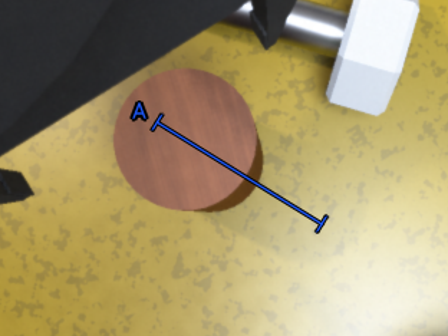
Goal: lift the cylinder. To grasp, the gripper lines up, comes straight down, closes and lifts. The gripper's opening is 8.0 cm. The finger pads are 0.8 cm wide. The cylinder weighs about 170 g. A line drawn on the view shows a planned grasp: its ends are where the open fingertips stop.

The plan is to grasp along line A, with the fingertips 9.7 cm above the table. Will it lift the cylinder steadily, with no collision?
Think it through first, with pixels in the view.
Open fingertips: [157, 122] and [321, 224]
Way in: a finger hits the cylinder at [141, 123].
Answer: No.
